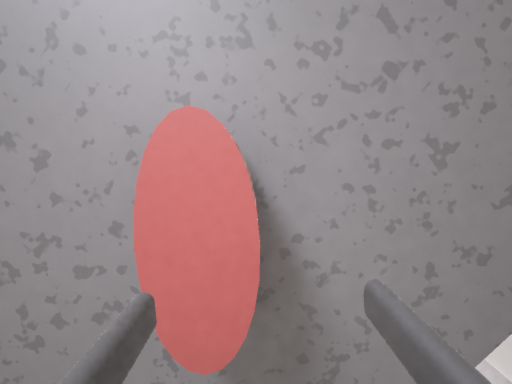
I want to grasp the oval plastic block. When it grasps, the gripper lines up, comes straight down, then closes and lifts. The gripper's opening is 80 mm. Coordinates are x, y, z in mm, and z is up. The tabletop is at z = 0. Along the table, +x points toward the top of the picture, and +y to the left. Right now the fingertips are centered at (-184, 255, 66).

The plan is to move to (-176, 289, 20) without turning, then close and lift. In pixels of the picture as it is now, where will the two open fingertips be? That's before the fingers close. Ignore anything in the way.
(125, 249) and (269, 241)

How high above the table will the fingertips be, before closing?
20 mm

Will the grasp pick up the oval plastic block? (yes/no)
yes

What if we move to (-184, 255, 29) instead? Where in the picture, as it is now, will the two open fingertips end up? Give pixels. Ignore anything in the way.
(182, 269) and (333, 261)

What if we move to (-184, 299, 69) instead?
(35, 315) and (249, 302)

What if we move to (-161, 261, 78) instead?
(120, 265) and (363, 251)
